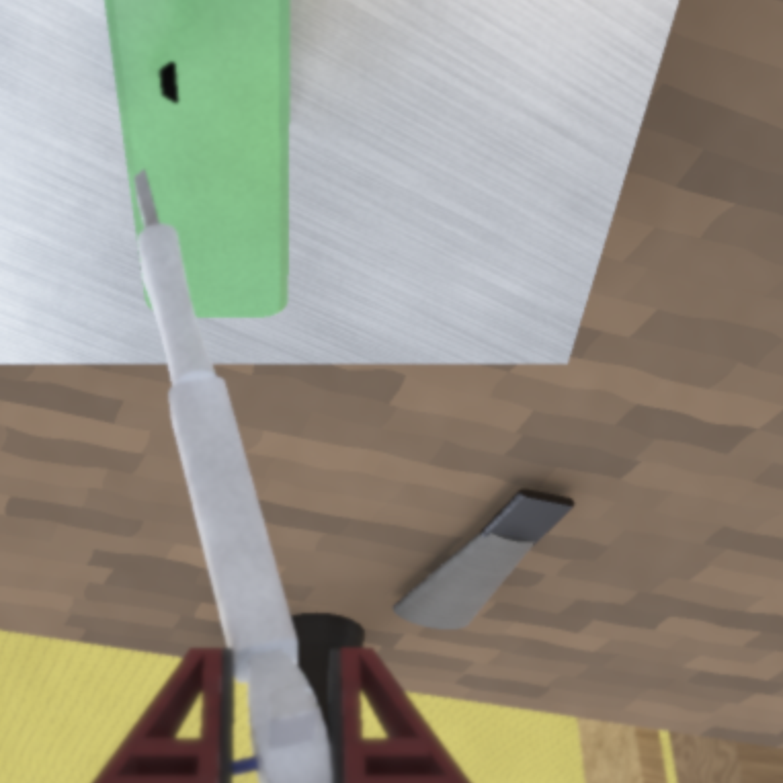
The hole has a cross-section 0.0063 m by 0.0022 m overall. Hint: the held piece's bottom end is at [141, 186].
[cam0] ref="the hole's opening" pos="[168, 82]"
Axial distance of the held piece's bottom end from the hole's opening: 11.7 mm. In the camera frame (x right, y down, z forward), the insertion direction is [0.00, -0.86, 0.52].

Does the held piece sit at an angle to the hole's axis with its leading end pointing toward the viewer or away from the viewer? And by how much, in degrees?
2 degrees away

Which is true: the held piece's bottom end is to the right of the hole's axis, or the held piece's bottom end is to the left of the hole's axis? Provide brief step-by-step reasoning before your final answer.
Leading end at [141, 186], hole at [168, 82]
Gap along the axis ≈ 11.7 mm
Pushed straight in, it lands at [146, 119]
Its miss has a component of 19.4 px to the left
Scale that way ≈ 8.2 px/mm
Offset = 19.4 / 8.2 = 2.4 mm
So: left

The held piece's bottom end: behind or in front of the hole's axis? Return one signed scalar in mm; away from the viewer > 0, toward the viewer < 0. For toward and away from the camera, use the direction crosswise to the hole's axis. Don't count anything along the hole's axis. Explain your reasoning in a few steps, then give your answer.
Leading end at [141, 186], hole at [168, 82]
Gap along the axis ≈ 11.7 mm
Pushed straight in, it lands at [146, 119]
Its miss has a component of 38.9 px away from the viewer
Scale that way ≈ 6.46 px/mm
Offset = 38.9 / 6.46 = 6.0 mm
So: 6.0

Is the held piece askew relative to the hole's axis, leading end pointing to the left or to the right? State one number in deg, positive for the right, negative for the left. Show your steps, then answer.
Leading end at [141, 186]
50 mm back along its center line: [232, 533]
If it were straight, that would be at [113, 546]
The difference has a component of 117.9 px to the right
At about 10.0 px/mm, that's 117.9 / 10.0 = 11.8 mm
Its tail end leans asin(11.8 / 50) = 14° that way, so its leading end points to the left
So: -14

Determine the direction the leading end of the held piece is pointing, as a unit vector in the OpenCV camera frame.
[-0.24, -0.83, 0.50]

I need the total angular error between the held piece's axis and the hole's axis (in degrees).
14
